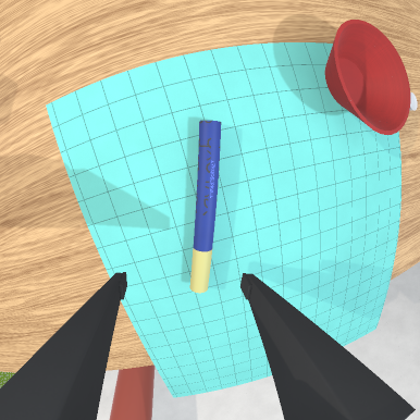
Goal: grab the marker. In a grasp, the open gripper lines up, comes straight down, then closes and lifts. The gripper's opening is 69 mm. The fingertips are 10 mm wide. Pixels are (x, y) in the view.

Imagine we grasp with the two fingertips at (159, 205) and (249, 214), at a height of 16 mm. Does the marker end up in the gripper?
No.
